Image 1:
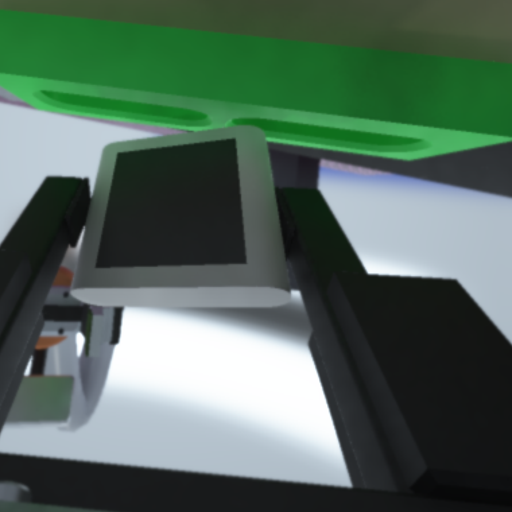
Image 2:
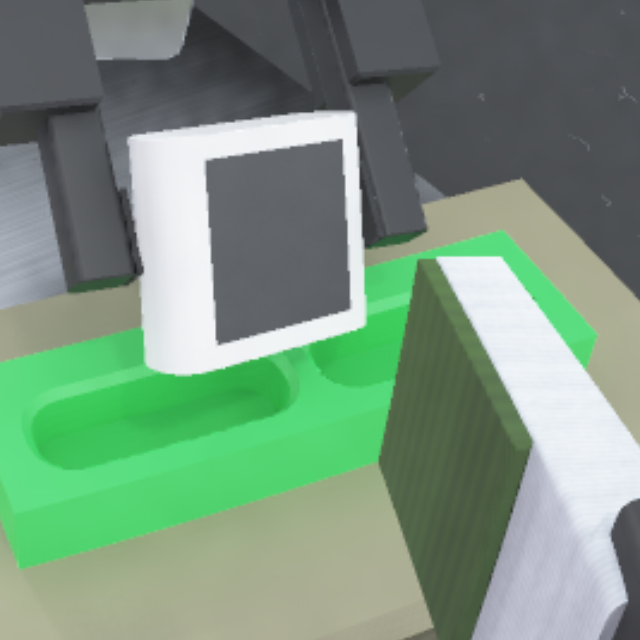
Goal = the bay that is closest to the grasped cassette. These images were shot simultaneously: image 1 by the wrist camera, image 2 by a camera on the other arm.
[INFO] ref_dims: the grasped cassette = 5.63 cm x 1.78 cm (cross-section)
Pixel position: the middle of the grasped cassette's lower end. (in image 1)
(180, 150)
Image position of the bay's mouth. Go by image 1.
(122, 110)
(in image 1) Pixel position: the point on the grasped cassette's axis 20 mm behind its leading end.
(178, 201)
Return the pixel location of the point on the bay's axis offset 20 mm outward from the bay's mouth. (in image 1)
(112, 165)
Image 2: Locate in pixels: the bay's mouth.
(163, 402)
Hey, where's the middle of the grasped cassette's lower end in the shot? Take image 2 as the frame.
(260, 343)
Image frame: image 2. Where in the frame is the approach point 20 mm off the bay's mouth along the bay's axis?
(165, 336)
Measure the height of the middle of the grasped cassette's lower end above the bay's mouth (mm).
11.2
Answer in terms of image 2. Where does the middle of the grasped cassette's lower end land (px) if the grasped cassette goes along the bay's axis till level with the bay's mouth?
(256, 379)
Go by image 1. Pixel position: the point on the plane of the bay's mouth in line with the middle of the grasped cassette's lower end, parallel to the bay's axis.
(185, 118)
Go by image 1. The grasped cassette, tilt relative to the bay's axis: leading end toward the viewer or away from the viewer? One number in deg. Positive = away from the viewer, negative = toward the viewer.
30
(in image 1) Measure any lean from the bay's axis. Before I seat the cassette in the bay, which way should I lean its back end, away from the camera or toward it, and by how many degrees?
Away from the camera, by 30 degrees.
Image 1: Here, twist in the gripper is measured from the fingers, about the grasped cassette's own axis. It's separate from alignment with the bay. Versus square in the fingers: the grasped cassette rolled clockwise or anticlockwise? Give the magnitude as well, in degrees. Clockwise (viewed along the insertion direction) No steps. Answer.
15° anticlockwise
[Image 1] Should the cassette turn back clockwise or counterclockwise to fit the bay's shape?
clockwise
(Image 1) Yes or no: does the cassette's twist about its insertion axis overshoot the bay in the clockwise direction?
No
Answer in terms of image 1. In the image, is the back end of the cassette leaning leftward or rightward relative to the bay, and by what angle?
Rightward, 2°
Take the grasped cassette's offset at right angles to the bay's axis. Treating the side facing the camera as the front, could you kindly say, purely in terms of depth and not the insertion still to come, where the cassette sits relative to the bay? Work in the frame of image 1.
In front of it
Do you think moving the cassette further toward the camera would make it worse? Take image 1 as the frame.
Yes
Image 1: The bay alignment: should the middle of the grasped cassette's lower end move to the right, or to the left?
Left
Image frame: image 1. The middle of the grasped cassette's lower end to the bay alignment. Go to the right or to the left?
Left
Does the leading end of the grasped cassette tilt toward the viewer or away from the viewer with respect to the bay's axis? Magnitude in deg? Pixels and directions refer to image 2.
29° toward
